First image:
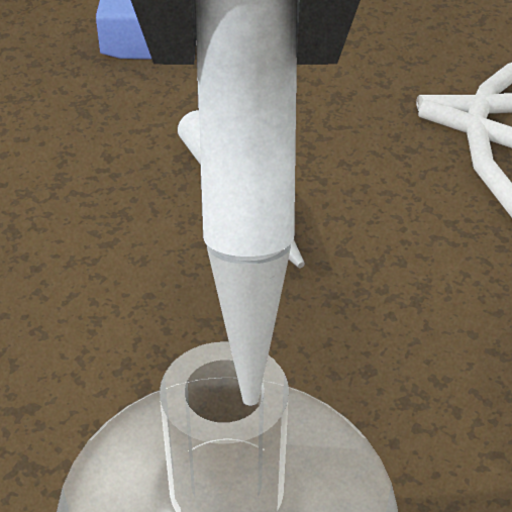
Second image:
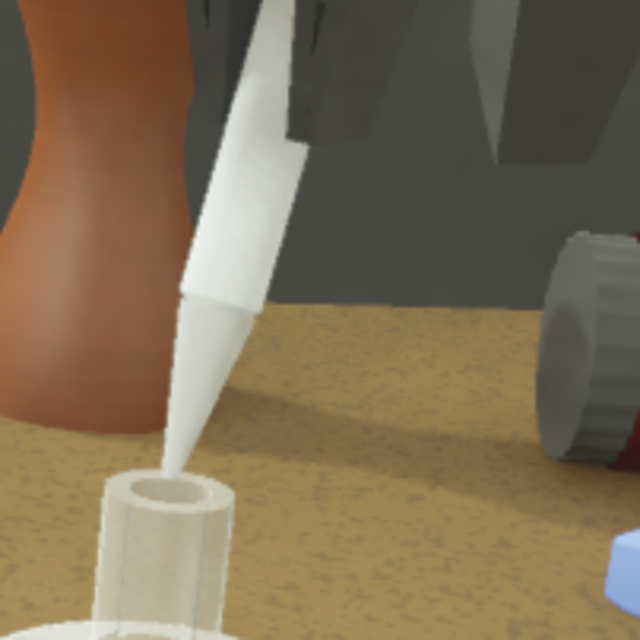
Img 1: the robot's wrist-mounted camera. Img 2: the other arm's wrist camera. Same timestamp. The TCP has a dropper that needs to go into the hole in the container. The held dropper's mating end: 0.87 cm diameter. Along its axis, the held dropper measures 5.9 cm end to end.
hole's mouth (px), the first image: [224, 390]
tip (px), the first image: [250, 400]
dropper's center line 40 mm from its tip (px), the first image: [246, 47]
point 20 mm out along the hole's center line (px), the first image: [221, 269]
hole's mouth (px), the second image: [170, 490]
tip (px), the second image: [169, 478]
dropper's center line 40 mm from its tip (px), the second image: [269, 130]
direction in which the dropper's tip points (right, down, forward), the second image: [-0.27, 0.95, 0.17]
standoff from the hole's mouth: 3.0 mm
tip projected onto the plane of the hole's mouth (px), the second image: [166, 504]
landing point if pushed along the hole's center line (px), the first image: [250, 417]
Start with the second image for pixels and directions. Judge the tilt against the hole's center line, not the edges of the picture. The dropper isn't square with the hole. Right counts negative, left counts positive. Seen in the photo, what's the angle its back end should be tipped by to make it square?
10°
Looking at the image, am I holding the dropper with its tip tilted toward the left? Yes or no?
Yes
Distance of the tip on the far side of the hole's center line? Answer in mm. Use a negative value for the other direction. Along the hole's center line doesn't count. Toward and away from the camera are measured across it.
-4.9
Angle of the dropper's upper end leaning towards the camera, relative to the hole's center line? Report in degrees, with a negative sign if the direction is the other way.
-13
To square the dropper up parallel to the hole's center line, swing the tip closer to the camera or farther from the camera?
farther
